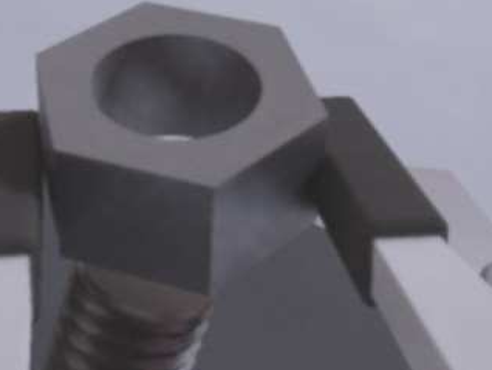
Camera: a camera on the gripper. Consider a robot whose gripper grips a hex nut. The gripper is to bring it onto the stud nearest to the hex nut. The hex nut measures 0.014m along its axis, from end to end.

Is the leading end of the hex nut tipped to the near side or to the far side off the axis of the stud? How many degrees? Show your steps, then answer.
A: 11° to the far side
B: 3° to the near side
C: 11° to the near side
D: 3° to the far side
If it were straight, the hex nut would be seen about 58° from end-on
It's seen about 47° from end-on
Its top leans 58 - 47 = 11° to the near side, so its leading end points to the far side
So: A
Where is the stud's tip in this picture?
[147, 266]
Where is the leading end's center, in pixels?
[173, 188]
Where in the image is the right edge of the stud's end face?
[212, 289]
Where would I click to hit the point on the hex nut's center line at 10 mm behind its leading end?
[174, 112]
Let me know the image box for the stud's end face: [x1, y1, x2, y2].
[81, 223, 212, 314]
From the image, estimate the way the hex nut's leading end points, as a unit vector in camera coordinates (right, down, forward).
[0.02, 0.86, 0.51]
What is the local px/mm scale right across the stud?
9.4
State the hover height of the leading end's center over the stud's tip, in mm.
10.3
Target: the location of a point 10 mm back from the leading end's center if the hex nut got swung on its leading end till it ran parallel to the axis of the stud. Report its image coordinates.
[199, 106]
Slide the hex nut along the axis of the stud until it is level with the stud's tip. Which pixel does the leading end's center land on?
[147, 268]
